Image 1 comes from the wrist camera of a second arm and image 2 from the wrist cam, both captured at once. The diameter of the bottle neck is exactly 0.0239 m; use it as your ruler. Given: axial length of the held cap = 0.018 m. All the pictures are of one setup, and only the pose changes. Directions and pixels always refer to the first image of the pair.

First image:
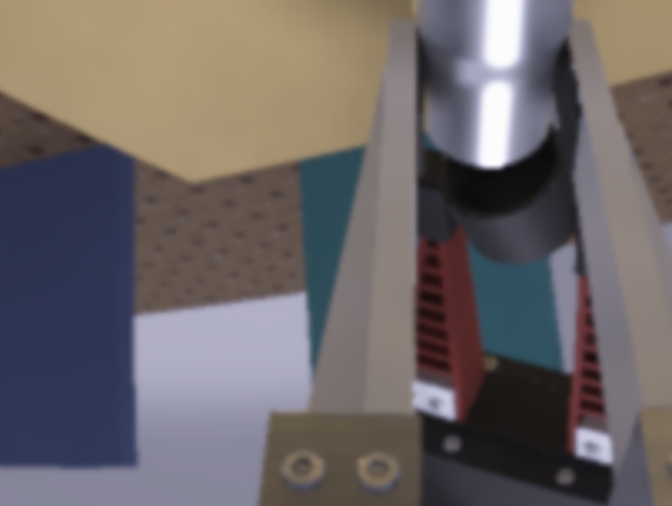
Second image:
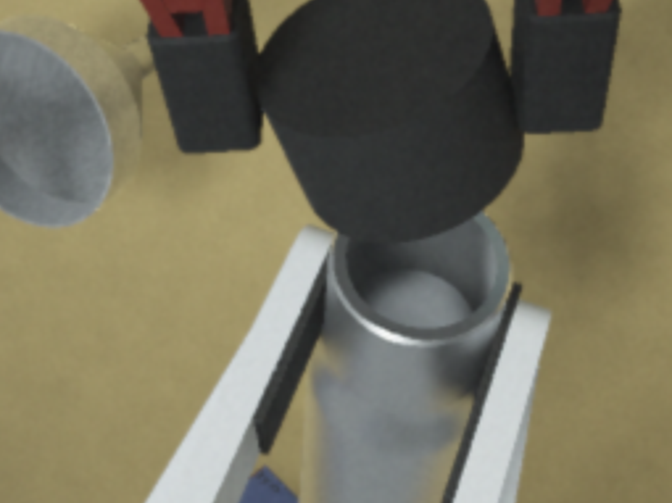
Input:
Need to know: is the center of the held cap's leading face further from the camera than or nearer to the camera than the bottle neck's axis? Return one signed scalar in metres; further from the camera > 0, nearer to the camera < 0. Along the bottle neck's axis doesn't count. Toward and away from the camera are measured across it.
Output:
0.003

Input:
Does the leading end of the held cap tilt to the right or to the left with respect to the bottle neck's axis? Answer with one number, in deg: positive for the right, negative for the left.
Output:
-21

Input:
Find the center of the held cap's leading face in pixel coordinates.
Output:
[500, 163]

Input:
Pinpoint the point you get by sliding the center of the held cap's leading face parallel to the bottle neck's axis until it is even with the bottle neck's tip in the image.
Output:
[505, 107]

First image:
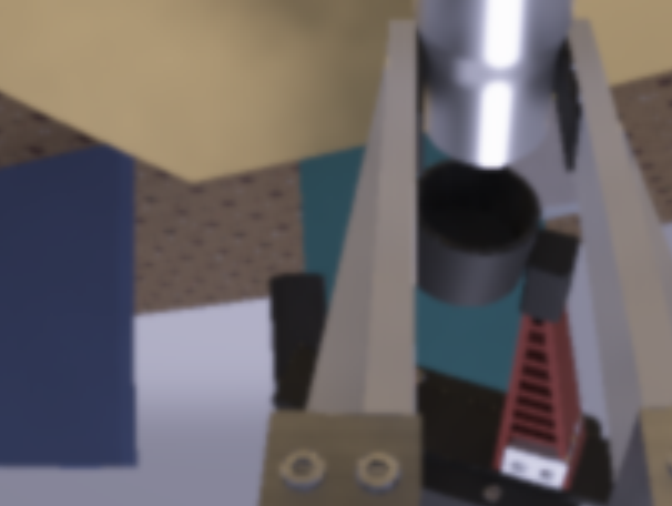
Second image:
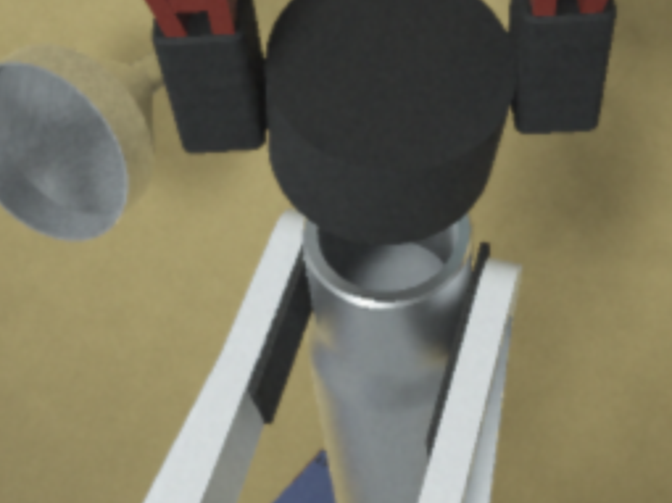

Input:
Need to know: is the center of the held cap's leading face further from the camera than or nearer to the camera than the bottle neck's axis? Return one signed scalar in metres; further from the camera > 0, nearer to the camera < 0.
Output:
-0.002

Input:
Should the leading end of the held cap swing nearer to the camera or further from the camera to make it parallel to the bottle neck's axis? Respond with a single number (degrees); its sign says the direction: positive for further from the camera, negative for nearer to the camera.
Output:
-5

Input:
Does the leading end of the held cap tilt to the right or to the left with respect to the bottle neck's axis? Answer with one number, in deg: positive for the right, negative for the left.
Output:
7

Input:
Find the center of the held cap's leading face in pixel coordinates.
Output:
[476, 203]

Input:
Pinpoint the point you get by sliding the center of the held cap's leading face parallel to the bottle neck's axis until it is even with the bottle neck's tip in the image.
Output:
[481, 128]

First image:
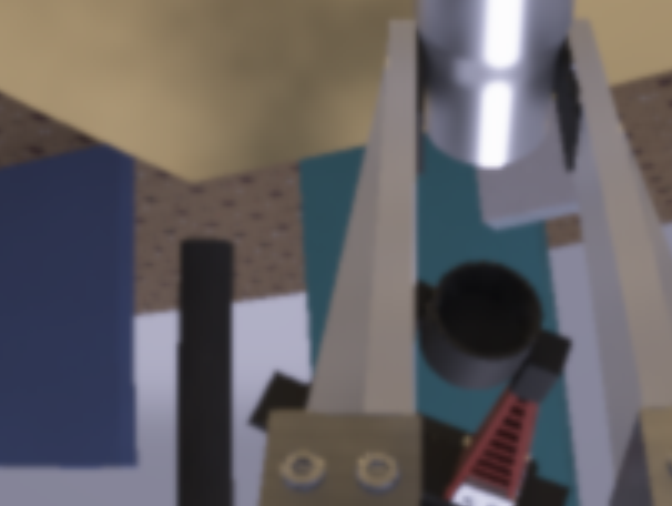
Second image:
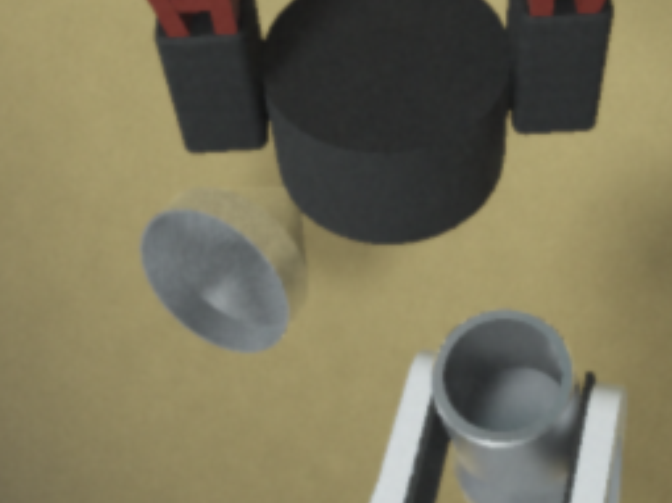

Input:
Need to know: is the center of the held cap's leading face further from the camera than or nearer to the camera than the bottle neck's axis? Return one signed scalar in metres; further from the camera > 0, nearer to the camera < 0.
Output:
-0.002

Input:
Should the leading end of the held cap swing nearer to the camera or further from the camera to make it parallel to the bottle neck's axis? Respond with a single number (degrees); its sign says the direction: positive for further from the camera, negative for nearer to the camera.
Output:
2

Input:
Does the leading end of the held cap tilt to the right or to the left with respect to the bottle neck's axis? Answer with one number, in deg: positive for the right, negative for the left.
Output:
10

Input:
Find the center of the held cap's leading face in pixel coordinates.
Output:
[488, 308]

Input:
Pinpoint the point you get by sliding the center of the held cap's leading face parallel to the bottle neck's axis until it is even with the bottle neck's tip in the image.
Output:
[506, 127]

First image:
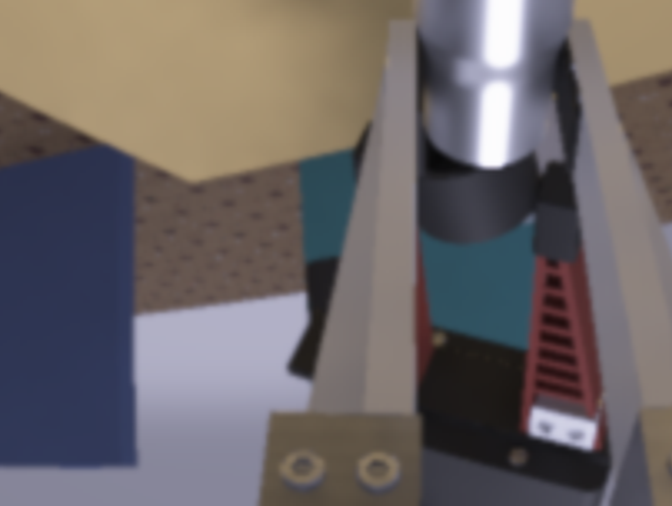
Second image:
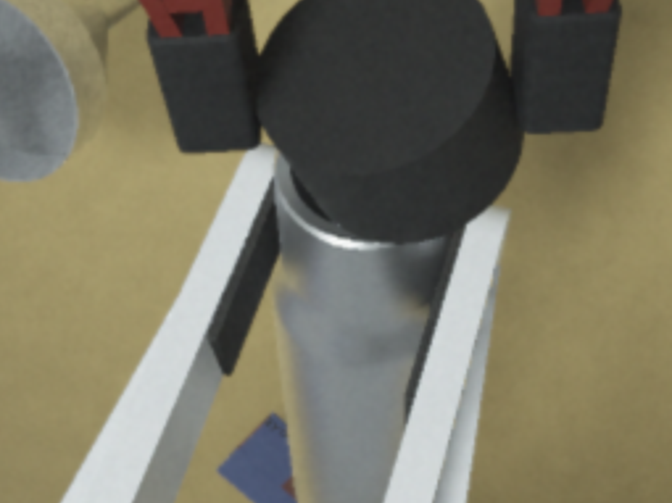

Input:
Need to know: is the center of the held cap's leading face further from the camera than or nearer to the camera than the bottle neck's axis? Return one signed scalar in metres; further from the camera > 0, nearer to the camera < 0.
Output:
0.001

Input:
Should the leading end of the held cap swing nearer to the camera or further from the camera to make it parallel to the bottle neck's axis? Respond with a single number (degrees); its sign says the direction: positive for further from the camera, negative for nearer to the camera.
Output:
-10

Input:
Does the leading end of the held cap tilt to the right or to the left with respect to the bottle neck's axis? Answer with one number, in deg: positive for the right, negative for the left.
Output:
-15

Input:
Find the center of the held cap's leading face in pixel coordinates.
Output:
[458, 131]

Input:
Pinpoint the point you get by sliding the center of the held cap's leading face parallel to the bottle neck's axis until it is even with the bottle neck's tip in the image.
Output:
[458, 113]
